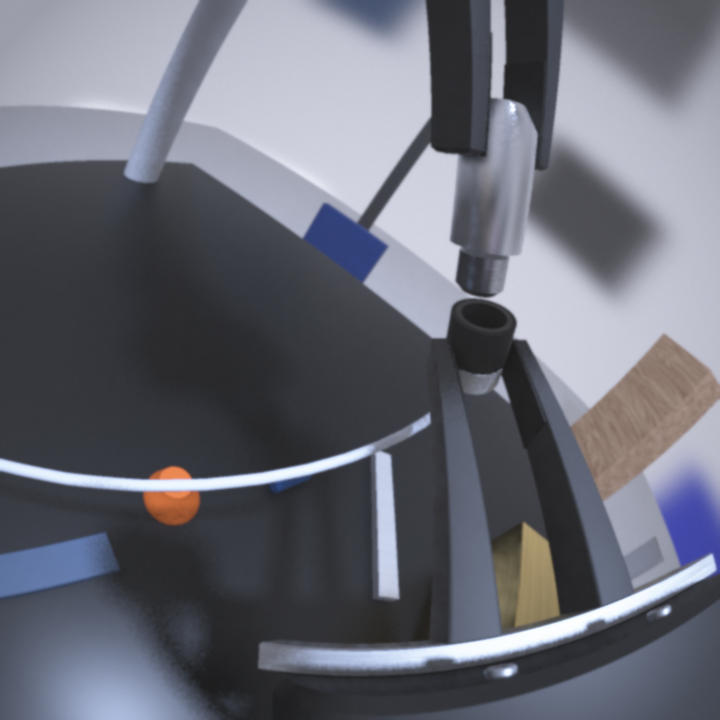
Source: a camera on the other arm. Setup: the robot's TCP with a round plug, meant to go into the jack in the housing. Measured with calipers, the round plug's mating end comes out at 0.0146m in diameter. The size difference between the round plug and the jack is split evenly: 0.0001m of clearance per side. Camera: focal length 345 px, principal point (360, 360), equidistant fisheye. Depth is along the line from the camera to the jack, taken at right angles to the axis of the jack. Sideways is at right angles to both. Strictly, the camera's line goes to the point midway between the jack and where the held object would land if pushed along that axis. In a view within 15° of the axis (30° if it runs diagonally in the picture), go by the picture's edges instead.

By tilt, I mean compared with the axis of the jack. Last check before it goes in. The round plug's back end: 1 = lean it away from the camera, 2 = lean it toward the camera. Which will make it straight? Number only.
2

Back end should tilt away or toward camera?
toward

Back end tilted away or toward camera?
away

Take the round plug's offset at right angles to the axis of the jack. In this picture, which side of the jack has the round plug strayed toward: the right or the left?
It has strayed toward the left.

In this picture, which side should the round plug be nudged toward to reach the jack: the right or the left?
It should be nudged toward the right.
